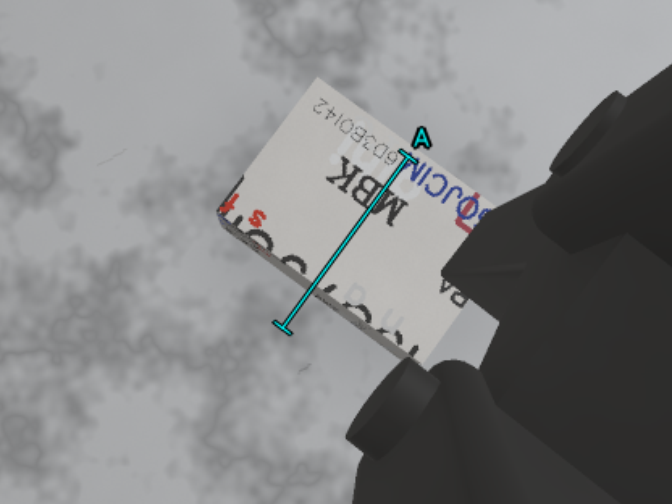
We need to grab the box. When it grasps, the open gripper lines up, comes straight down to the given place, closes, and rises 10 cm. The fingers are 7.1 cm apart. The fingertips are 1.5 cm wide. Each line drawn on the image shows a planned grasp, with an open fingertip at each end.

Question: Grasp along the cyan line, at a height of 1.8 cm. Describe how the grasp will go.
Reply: It's held firmly, and lifts cleanly.
